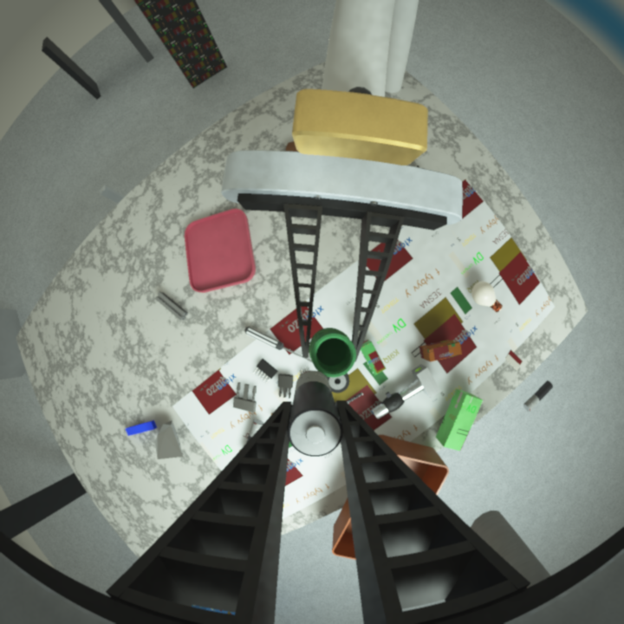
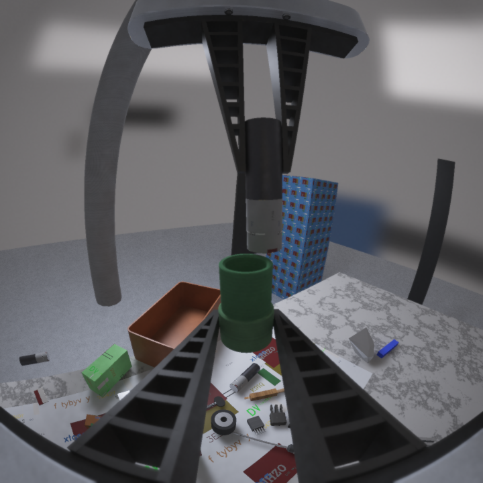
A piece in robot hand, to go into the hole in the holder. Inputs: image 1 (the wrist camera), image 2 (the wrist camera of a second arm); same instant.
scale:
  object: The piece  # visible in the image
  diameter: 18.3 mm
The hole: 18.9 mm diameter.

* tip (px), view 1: [312, 386]
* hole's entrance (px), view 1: [333, 355]
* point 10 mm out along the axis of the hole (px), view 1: [335, 357]
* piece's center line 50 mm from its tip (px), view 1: [314, 418]
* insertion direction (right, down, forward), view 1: [-0.01, 0.03, 1.00]
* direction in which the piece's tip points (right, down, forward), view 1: [-0.02, 0.01, 1.00]
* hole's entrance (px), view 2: [245, 262]
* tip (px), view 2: [264, 248]
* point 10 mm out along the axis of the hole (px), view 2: [245, 241]
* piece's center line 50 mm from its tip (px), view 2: [263, 150]
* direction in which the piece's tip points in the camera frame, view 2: [0.03, 0.96, 0.27]
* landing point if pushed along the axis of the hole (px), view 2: [264, 249]
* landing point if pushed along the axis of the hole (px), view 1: [312, 386]
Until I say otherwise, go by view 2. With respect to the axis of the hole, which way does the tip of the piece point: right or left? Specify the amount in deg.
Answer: right, 1°
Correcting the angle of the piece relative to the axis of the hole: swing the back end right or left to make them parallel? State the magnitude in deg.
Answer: right, 1°
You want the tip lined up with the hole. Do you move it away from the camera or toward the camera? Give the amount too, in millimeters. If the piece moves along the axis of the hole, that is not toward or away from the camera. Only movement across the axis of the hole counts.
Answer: toward, 18 mm
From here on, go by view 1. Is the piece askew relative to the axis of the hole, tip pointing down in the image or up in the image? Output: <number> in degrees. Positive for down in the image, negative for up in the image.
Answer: -1
